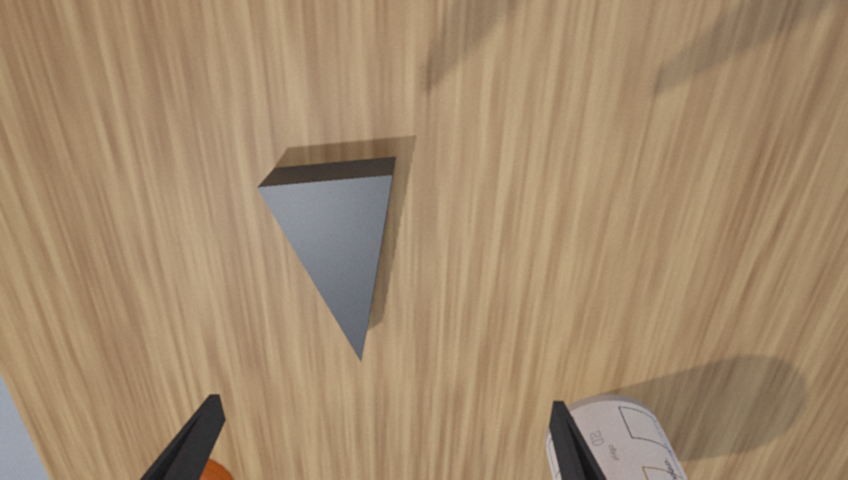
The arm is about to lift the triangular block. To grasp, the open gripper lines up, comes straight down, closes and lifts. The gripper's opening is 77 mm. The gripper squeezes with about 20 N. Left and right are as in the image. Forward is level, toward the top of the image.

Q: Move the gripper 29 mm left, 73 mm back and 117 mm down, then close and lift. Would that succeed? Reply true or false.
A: true

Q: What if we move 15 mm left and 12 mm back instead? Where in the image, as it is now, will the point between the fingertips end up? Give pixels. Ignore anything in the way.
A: (327, 446)

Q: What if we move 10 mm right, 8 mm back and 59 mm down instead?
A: (429, 296)

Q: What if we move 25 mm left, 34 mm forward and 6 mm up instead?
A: (249, 304)

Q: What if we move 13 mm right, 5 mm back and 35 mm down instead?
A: (439, 333)

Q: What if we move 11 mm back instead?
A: (386, 442)

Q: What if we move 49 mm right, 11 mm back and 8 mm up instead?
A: (599, 477)

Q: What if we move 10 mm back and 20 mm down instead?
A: (393, 382)
